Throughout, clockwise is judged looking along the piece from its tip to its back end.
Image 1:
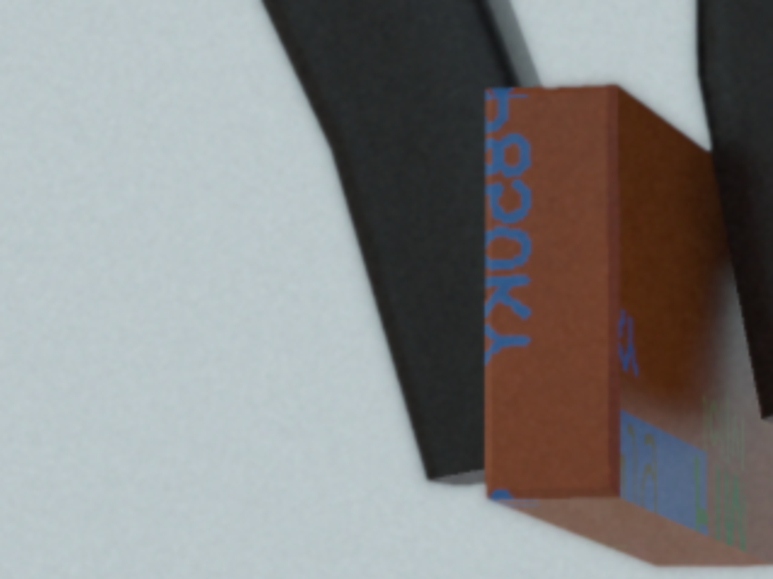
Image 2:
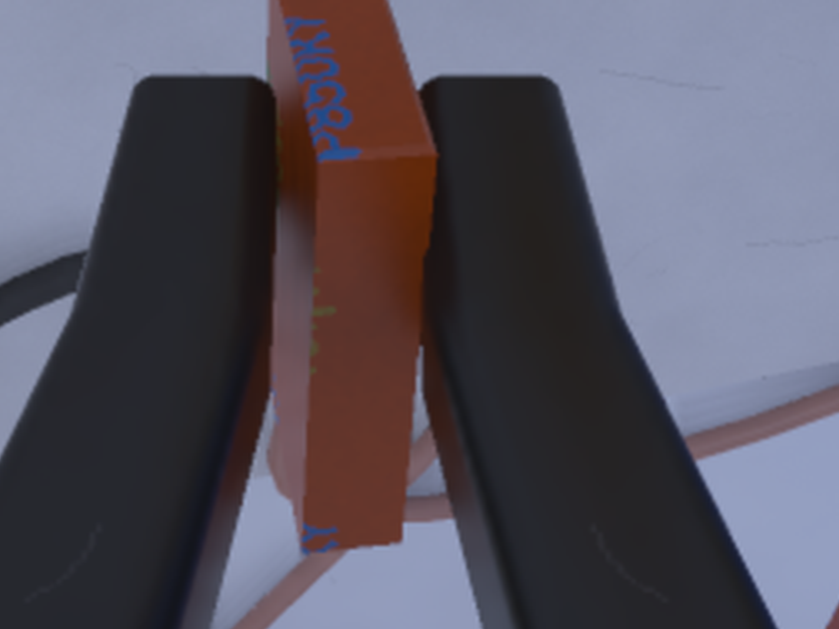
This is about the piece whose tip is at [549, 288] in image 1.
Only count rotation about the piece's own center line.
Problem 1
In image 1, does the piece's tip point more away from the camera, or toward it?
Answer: toward
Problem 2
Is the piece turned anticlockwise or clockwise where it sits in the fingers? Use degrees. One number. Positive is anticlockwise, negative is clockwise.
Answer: -9.6
